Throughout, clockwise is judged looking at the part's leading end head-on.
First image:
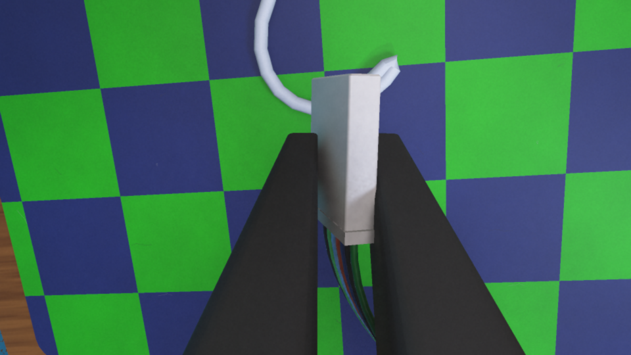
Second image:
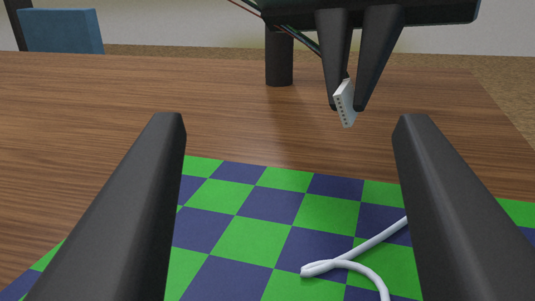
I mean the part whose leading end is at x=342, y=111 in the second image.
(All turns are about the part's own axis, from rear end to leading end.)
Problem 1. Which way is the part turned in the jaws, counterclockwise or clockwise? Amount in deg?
16° counterclockwise
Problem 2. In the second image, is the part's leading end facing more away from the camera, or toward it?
Toward
